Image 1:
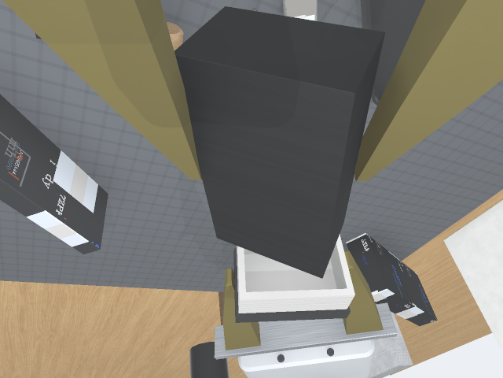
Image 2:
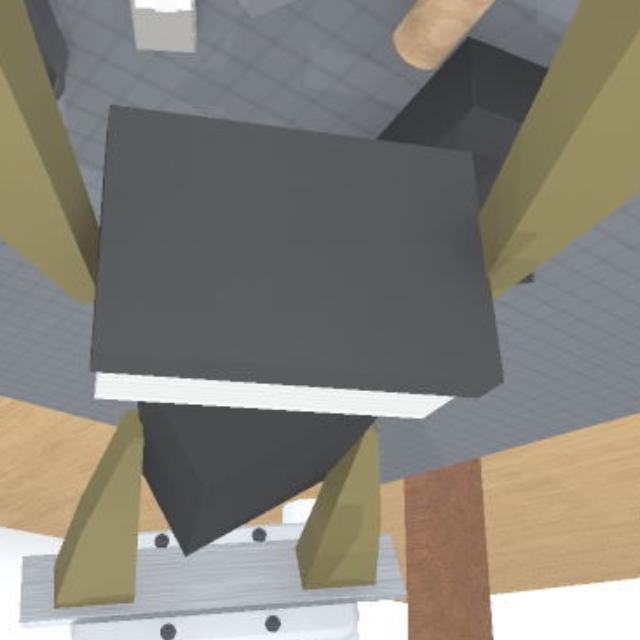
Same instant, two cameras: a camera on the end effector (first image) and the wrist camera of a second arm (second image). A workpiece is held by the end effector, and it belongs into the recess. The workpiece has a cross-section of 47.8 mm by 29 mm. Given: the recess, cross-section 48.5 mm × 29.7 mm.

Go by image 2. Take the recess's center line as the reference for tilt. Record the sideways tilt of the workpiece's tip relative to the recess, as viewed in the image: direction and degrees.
Left, 7°
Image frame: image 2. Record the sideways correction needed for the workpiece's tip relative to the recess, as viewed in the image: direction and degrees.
Right, 7°
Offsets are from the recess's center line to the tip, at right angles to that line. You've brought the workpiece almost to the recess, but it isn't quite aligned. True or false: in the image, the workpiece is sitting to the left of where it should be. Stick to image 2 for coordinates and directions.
False
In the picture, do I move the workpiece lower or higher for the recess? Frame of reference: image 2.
Move it higher in the picture.
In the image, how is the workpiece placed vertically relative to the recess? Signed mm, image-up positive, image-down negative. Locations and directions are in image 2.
-0.8 mm
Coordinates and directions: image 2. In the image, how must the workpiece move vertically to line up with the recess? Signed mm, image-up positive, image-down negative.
+0.8 mm
